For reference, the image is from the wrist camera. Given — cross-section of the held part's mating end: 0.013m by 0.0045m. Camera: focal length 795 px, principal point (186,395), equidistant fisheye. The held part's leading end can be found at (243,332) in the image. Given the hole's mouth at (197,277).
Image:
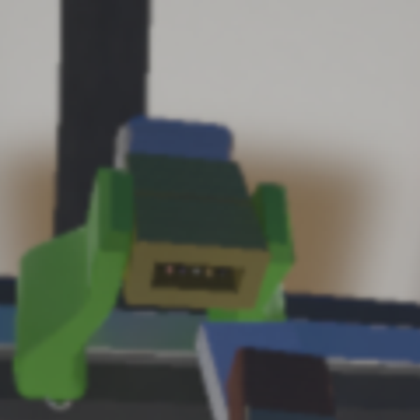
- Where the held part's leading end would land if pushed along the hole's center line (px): (230,280)
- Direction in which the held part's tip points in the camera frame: [-0.17, -0.72, 0.67]

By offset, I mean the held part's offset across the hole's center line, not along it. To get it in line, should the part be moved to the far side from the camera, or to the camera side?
To the camera side, 2.0 mm.

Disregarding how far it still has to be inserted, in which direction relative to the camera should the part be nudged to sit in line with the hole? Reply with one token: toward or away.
toward

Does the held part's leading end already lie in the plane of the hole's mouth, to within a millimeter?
No

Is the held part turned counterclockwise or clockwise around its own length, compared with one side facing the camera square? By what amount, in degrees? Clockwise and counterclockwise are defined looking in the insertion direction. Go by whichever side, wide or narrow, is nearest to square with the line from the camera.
Clockwise, 25.3 degrees
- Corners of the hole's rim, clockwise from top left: (155,261), (245,267), (238,293), (149,287)
